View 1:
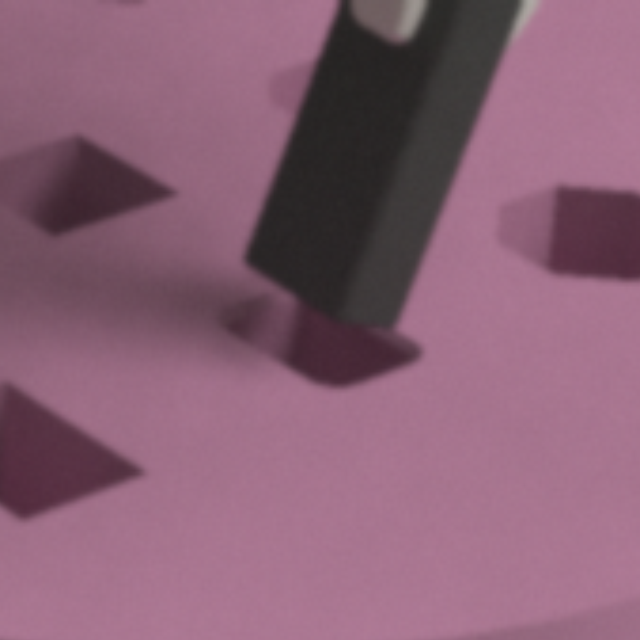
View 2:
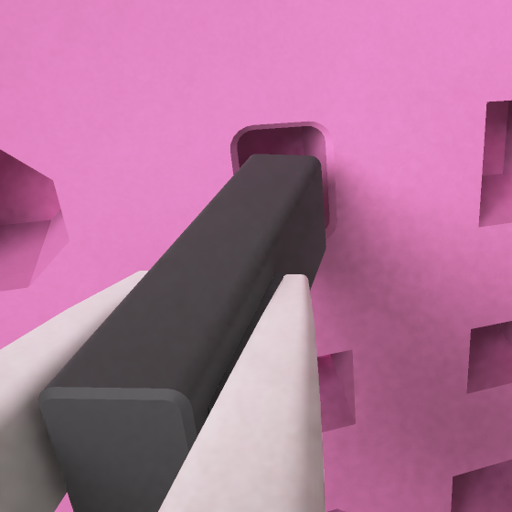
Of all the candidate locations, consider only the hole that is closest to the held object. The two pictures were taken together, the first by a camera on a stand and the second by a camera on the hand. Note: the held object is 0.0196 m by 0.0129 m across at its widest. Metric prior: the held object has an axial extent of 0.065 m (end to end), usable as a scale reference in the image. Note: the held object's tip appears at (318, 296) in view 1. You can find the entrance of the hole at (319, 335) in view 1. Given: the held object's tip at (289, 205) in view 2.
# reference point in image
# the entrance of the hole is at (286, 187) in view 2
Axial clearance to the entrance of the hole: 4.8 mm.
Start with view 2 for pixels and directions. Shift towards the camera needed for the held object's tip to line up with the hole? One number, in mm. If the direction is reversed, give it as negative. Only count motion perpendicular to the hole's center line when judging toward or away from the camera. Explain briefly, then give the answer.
View 2: tip at (289, 205), hole at (286, 187)
View 1: tip at (318, 296), hole at (319, 335)
Let g be the gap along the axis, d the offset away from view 2's camera, and s the offset to the right in view 2
s ≈ -0.8 mm
In view 2 it looks 3.0 mm out along the axis: 0.4 g + 0.92 d + 0.01 s = 3.0
In view 1 it looks 4.9 mm out along the axis: 0.88 g + 0.24 d - 0.41 s = 4.9
Solving: g = 4.9 mm, d = 1.1 mm
Answer: 1.1
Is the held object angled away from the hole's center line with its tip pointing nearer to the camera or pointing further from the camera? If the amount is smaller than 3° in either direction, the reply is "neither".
further
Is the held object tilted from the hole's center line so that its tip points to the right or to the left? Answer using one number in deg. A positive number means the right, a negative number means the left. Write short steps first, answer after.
Tip at (289, 205)
50 mm back along its center line: (190, 373)
If it were straight, that would be at (356, 369)
The difference has a component of 153.8 px to the left
At about 9.08 px/mm, that's 153.8 / 9.08 = 16.9 mm
Its tail end leans asin(16.9 / 50) = 20° that way, so its tip points to the right
Answer: 20
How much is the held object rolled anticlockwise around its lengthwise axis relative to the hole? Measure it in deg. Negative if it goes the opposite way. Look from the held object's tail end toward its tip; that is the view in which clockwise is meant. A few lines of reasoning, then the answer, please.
Across its tip, its midline runs from (257, 204) to (320, 205)
Matched to the hole, that would run from (257, 204) to (320, 205)
So it's rolled about 0°
Answer: 0
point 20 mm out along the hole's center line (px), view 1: (330, 193)
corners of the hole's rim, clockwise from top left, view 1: (215, 317), (307, 284), (424, 353), (332, 388)
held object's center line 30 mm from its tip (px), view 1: (402, 76)
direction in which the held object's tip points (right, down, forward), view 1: [-0.35, 0.86, 0.36]
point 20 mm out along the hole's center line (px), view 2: (306, 233)
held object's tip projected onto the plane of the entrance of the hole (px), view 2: (284, 194)
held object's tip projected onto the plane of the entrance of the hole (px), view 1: (315, 330)
